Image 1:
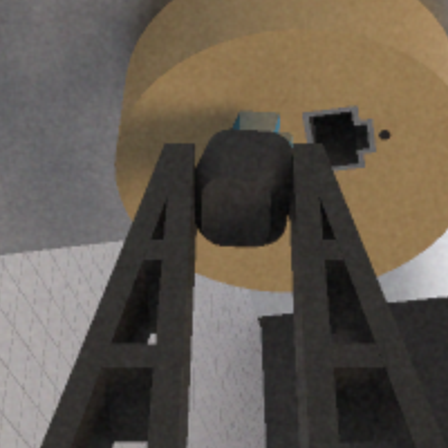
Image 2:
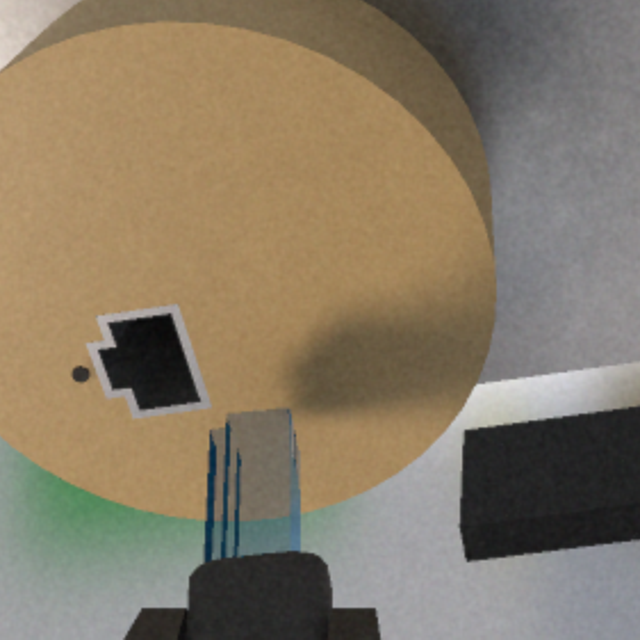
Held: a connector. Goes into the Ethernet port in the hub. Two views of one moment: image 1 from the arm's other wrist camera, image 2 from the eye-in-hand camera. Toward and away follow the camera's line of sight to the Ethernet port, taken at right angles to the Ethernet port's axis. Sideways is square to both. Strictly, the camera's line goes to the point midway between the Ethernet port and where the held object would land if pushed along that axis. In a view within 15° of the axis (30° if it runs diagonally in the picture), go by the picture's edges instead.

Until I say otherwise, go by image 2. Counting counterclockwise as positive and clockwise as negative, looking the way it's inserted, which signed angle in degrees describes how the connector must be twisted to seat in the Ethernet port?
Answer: 10°

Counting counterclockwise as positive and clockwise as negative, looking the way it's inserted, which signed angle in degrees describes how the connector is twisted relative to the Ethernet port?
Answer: -10°

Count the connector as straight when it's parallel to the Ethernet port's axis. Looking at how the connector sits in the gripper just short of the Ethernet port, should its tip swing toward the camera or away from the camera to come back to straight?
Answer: Its tip should swing 22° away from the camera.

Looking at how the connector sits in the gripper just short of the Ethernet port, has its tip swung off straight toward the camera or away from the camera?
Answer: Its tip has swung 22° toward the camera.

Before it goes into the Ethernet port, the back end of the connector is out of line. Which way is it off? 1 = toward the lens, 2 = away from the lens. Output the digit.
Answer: 2

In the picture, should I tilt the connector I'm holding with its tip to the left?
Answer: No

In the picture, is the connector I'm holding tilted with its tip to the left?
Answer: Yes

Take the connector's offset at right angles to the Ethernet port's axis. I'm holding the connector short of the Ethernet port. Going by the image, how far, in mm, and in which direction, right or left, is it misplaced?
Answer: 13.9 mm, right
